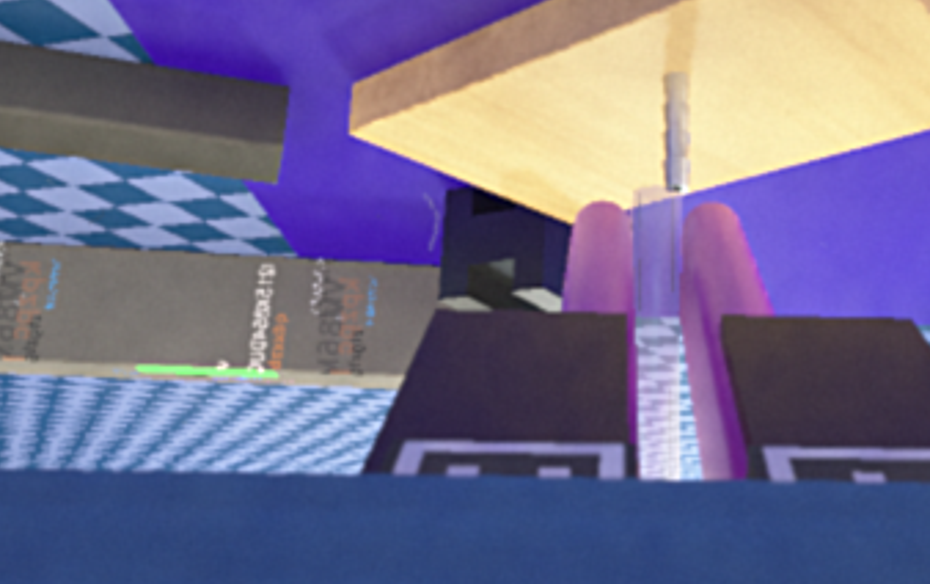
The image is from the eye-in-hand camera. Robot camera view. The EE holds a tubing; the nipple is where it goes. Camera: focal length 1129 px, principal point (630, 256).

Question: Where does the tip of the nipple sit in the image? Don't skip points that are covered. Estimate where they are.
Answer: (676, 189)
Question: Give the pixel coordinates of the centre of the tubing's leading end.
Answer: (656, 193)
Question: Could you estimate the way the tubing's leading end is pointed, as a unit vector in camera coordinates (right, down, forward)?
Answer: [0.02, -0.95, 0.31]
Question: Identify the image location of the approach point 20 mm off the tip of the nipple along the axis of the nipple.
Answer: (676, 328)
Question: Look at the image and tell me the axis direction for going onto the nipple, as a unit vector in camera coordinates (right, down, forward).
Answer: [0.01, -0.95, 0.31]
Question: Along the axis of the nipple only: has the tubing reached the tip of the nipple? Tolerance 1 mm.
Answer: Yes
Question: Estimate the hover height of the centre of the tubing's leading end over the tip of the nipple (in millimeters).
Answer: 0.2 mm
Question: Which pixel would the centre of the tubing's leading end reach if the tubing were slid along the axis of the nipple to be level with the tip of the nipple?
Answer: (656, 192)
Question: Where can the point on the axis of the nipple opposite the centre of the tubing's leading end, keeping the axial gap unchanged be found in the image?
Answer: (676, 190)
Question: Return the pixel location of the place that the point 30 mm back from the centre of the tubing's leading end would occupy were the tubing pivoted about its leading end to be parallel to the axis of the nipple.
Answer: (654, 404)
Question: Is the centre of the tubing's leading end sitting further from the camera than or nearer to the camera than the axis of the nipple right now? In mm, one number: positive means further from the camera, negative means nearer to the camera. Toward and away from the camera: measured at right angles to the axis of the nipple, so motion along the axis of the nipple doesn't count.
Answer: 1.1
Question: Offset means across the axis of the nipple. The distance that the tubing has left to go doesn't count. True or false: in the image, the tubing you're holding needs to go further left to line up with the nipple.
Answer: False
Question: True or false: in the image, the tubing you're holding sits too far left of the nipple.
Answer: True
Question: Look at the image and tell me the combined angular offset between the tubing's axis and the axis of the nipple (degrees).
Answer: 0 deg
